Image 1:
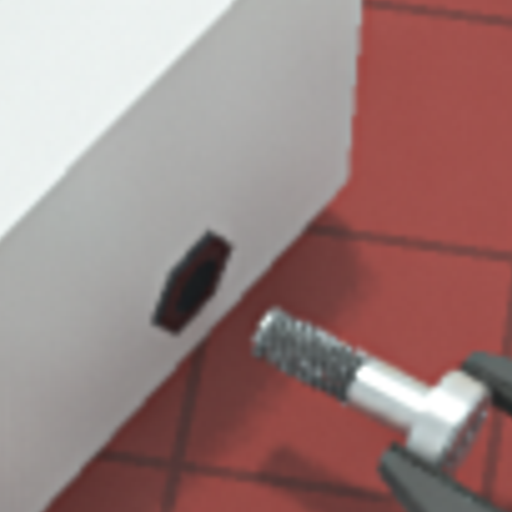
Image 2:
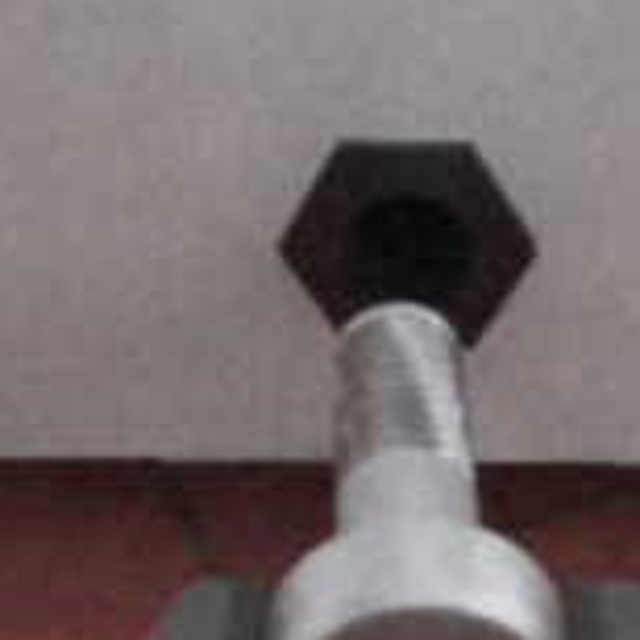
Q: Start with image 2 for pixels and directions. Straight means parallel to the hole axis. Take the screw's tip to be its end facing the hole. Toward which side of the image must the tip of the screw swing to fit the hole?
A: Right
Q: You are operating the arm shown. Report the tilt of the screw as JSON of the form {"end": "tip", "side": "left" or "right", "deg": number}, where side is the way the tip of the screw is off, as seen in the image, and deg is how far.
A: {"end": "tip", "side": "left", "deg": 5}
